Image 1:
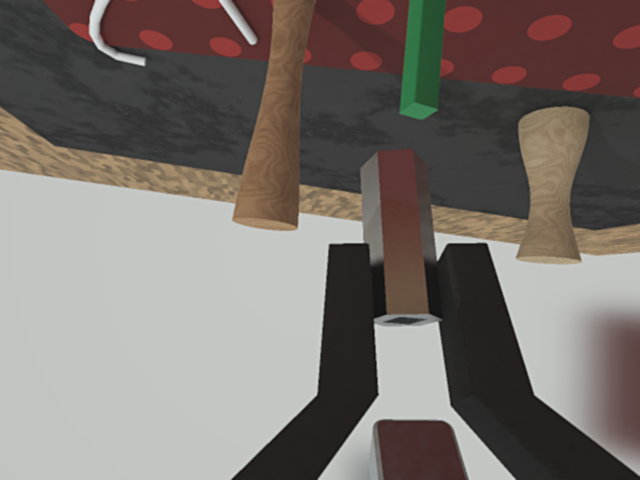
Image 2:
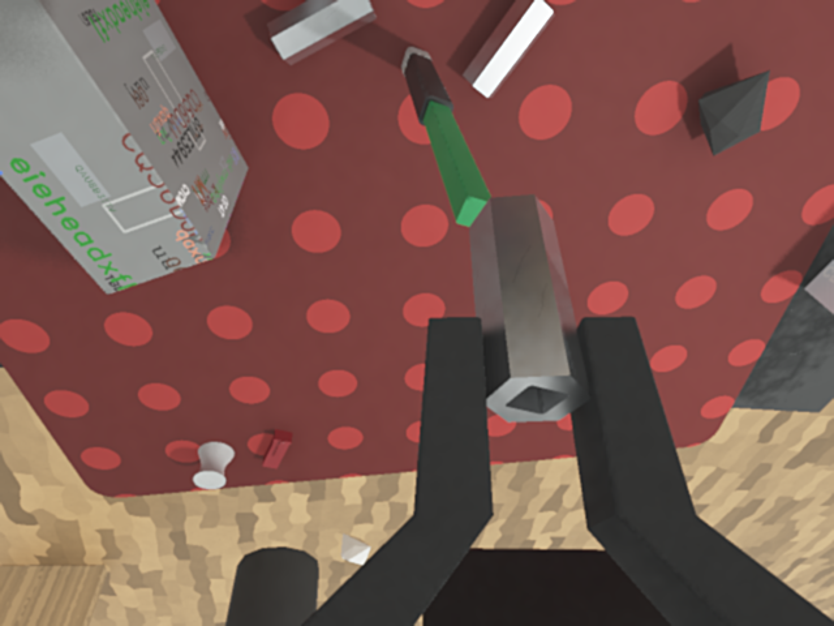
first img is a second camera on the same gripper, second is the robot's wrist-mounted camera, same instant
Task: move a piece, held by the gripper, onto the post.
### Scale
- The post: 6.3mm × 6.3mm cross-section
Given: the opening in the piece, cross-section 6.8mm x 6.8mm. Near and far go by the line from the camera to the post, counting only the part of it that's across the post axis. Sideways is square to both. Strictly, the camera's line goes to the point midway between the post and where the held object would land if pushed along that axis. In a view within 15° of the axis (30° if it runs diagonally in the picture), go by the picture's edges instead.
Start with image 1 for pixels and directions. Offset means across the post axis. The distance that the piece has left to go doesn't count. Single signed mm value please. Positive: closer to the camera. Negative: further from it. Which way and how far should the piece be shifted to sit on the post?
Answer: 3.3
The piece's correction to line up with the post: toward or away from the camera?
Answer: Toward
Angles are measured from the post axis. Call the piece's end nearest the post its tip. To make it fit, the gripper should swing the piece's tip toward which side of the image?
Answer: Right
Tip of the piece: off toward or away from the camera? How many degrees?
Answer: Away, 13°
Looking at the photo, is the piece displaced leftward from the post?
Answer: Yes
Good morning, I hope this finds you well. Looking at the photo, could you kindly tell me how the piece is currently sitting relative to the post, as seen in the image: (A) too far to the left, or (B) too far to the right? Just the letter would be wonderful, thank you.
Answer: A
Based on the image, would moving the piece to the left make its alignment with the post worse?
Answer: Yes
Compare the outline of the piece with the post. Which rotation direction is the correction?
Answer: Counterclockwise
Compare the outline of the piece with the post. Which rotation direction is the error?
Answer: Clockwise
